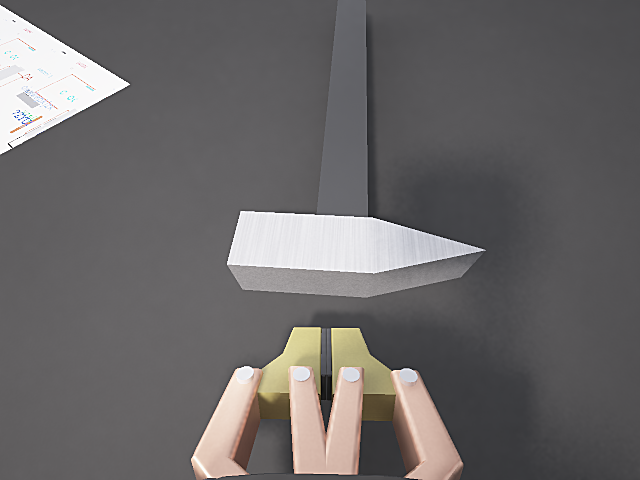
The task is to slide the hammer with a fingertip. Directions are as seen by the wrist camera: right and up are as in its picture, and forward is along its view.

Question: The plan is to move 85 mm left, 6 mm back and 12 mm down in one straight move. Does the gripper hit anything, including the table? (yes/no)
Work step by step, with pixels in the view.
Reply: Path of the gripper's tip: (326, 339) to (64, 382)
Height above the table: 12 mm to 12 mm
Nothing is in the way.
Answer: no
